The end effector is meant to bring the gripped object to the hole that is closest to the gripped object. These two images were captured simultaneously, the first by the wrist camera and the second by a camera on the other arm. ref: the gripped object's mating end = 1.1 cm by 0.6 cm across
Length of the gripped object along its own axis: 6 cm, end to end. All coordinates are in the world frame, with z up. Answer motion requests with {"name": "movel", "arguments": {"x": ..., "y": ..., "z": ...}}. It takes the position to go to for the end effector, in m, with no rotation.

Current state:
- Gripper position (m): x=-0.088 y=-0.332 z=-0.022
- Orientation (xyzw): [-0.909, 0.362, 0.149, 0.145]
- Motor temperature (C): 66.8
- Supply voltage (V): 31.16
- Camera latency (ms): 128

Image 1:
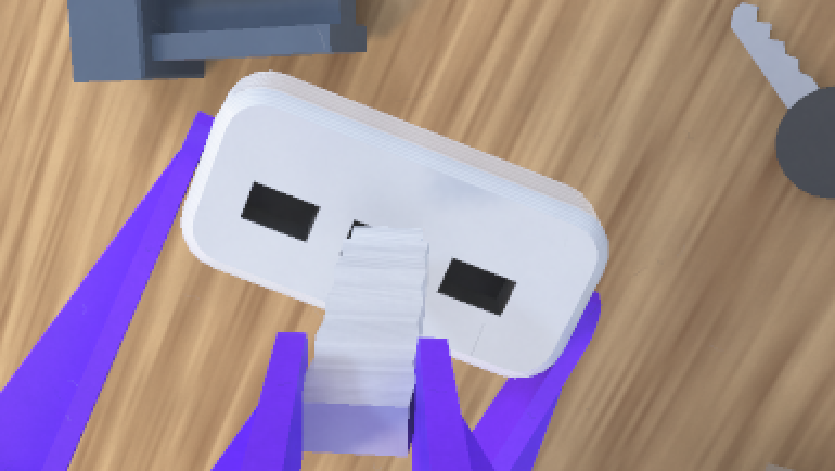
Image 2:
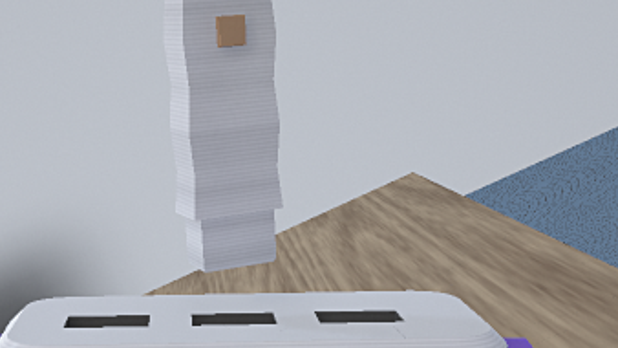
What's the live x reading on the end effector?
-0.088
